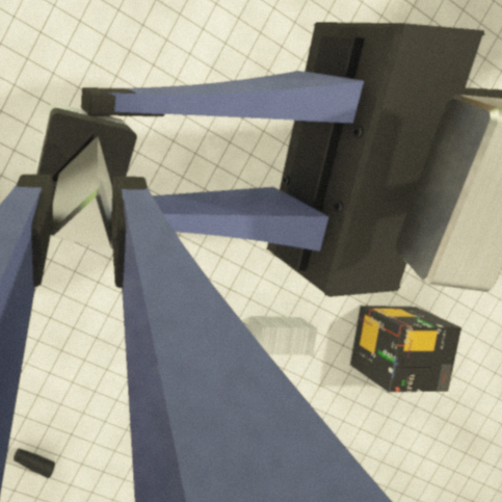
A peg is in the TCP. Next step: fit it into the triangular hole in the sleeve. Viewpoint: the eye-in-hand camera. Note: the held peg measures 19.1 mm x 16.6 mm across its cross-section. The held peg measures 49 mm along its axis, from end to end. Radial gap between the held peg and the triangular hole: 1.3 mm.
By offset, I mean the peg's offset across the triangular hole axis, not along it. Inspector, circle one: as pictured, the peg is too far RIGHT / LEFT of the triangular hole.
Right
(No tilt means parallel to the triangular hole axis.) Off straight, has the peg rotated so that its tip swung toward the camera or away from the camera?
Toward the camera
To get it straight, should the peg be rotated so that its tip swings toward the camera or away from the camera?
Away from the camera
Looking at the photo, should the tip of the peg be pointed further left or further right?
It should be pointed further left.
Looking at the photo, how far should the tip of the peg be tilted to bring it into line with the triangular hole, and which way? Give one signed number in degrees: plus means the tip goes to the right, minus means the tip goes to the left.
-8°
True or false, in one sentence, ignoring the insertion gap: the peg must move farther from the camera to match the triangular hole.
True, it must move farther from the camera.
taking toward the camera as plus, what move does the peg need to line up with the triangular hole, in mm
-3.4 mm
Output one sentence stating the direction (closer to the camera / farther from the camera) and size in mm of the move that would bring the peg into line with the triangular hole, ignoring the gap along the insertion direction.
Move it 3.4 mm farther from the camera.
